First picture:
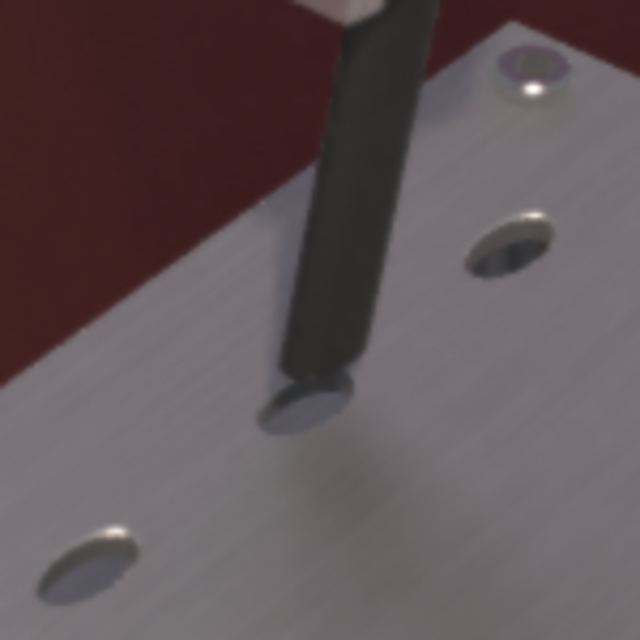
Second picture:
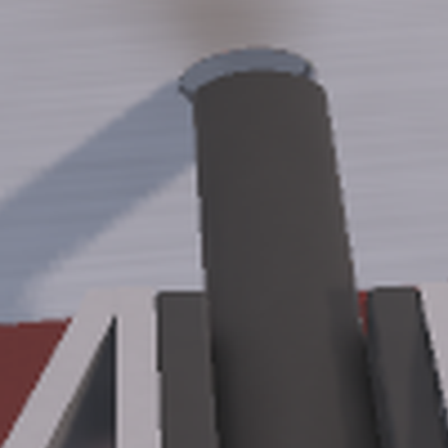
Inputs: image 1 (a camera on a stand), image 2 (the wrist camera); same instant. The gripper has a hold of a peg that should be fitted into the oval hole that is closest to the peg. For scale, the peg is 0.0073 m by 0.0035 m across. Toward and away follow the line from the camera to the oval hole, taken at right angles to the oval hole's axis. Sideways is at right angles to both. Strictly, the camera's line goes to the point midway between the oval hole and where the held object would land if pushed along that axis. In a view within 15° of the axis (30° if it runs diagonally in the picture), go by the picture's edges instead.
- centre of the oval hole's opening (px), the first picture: (307,400)
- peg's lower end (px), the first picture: (322,357)
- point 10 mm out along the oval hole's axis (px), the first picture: (319,261)
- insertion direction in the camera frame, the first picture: [0.03, 0.73, 0.68]
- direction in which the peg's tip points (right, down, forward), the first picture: [-0.08, 0.80, 0.60]
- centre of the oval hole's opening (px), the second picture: (246,81)
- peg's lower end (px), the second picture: (259,97)
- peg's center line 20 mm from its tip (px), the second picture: (279,278)
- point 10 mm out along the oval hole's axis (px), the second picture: (283,164)
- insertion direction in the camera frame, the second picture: [-0.14, -0.43, 0.89]
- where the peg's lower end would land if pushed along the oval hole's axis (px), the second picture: (246,68)
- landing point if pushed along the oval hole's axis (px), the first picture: (318,405)
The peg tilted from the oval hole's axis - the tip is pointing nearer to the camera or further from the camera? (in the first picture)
nearer
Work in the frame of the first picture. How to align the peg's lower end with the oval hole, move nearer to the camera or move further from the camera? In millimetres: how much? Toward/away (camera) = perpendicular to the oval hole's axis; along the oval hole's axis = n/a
further, 0.5 mm
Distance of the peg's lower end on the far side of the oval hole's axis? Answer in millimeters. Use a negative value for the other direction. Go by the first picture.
-0.5
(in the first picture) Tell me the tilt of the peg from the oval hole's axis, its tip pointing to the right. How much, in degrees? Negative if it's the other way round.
-5
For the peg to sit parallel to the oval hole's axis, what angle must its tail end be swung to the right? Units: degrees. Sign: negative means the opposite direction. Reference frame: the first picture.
-5
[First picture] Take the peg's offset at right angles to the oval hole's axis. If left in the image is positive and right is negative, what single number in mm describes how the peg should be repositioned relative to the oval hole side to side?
+0.7 mm
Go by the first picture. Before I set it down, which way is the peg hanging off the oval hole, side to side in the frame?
Right
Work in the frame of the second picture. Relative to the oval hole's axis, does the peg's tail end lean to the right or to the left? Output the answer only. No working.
left
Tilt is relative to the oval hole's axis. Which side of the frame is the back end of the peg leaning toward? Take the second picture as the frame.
Left
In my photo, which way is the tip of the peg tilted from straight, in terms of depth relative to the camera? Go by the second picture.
Away from the camera
